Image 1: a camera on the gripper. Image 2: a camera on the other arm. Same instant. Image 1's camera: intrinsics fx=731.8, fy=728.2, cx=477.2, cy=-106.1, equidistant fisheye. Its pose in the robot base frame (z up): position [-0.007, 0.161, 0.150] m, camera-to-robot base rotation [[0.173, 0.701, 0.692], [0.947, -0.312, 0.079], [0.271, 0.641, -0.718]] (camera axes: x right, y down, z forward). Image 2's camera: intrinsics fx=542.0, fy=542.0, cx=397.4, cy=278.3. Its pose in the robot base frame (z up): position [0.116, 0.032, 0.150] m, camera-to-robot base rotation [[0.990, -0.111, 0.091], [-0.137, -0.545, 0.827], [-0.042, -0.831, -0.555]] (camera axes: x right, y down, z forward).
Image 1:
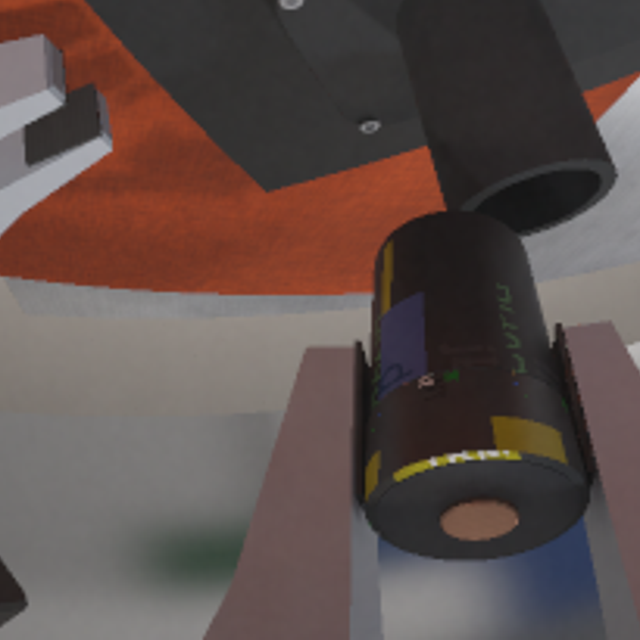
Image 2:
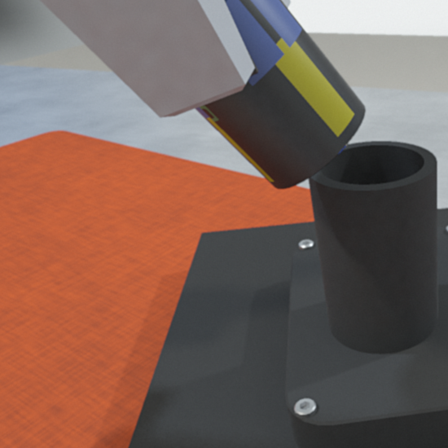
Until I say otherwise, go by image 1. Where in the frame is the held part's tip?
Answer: [451, 270]

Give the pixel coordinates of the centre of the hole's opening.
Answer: [535, 204]

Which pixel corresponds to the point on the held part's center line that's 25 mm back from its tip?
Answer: [462, 373]

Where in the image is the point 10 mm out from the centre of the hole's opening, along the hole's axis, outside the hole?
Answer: [552, 249]

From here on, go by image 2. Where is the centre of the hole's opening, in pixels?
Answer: [372, 163]

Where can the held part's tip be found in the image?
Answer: [318, 146]

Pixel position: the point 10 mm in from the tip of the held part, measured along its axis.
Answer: [286, 109]

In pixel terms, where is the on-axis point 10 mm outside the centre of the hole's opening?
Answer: [369, 124]

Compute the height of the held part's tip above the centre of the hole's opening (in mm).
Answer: 12

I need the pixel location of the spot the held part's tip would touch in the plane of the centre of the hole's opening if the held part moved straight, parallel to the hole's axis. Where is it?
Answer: [325, 196]

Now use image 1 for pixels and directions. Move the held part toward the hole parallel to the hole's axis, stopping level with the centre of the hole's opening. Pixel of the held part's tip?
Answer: [434, 210]

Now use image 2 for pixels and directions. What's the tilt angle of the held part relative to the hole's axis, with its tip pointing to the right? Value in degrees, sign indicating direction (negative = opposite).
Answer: 34

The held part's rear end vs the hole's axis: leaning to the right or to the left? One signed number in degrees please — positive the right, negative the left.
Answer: -34

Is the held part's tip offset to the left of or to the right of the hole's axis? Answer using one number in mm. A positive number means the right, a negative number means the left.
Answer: -12

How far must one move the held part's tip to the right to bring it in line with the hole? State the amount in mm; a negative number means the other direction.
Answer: 12

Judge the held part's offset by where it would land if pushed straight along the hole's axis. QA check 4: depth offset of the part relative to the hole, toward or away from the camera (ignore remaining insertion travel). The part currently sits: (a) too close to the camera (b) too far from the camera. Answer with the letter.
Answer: a

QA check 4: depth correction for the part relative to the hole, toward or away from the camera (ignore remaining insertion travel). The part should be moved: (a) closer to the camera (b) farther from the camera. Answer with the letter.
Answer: b

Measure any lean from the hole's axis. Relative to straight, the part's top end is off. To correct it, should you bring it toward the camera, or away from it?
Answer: away

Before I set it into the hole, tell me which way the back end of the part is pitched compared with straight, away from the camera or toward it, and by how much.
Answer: Toward the camera by 4°

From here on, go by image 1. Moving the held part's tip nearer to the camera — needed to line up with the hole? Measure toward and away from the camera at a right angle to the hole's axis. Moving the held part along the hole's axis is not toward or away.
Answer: no

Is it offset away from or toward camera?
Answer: Toward

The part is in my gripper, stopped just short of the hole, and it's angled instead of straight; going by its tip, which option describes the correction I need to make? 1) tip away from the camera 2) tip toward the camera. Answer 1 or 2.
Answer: 2
